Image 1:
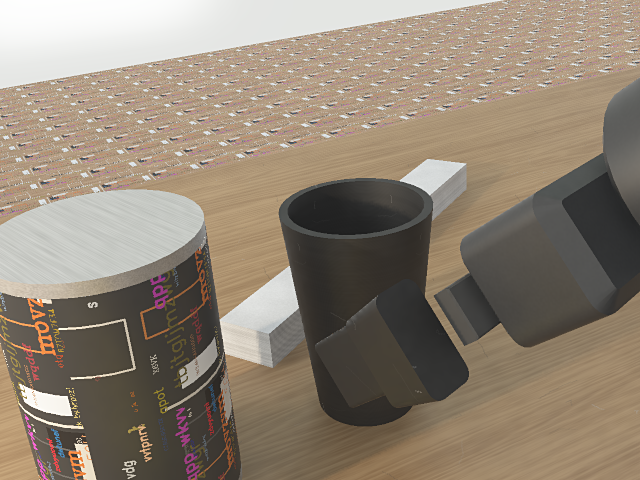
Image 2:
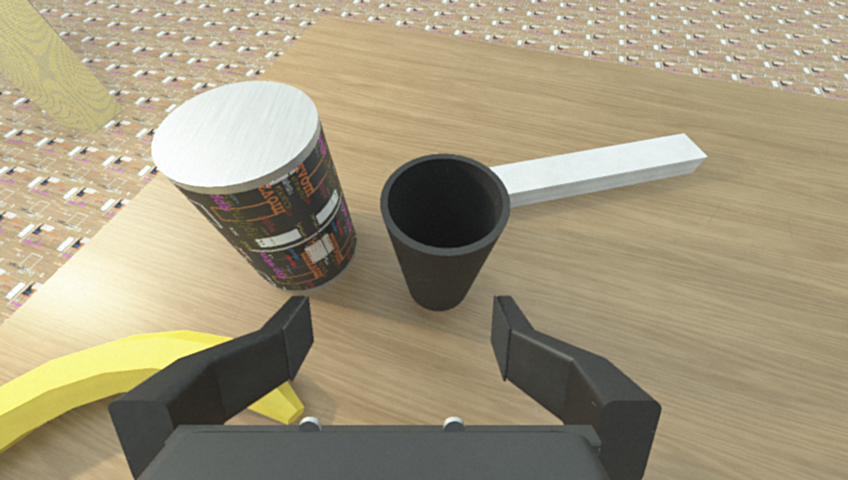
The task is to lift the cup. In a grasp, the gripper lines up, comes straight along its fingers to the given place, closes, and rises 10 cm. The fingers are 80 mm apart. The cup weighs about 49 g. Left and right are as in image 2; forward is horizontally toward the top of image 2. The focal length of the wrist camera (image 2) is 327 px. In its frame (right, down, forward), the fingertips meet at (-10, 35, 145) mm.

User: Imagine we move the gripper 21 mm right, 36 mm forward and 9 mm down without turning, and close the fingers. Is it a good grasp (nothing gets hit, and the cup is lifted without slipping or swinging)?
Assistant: Yes.

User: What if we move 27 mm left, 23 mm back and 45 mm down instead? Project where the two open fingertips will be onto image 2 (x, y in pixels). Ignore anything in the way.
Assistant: (277, 390) and (430, 389)

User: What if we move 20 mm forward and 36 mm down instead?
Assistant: (336, 306) and (476, 306)

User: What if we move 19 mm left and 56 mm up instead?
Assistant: (194, 256) and (461, 256)

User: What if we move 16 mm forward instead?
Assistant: (317, 286) and (488, 286)

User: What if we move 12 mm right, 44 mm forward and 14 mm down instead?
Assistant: (355, 249) and (500, 249)

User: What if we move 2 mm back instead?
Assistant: (311, 322) and (492, 322)

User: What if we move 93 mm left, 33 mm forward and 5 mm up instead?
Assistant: (128, 249) and (293, 249)

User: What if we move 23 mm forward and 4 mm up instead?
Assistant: (318, 269) and (487, 269)
